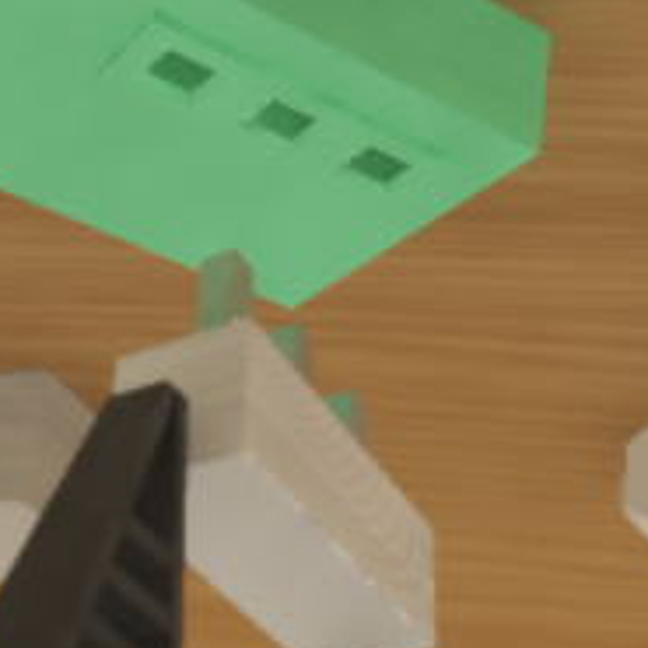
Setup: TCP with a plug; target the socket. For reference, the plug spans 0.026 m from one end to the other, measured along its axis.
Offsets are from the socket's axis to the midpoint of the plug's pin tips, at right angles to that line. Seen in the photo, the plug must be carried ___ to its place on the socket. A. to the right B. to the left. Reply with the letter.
B
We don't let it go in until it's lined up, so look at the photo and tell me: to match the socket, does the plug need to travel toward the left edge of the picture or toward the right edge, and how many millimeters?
Toward the left edge, 4 mm
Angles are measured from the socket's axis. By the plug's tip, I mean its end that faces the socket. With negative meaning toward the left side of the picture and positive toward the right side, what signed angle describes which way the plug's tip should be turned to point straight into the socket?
+6°
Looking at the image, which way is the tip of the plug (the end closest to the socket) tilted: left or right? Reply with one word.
left
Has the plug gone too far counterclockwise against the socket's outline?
No
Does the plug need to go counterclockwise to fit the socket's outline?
Yes
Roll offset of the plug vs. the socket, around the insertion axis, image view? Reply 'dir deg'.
cw 30
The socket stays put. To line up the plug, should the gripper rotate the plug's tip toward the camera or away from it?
Rotate the tip 13° toward the camera.
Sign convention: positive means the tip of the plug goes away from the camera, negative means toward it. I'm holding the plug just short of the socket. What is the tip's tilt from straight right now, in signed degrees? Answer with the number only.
13
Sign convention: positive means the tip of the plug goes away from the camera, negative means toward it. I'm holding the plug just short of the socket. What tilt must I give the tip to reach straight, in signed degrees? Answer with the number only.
-13
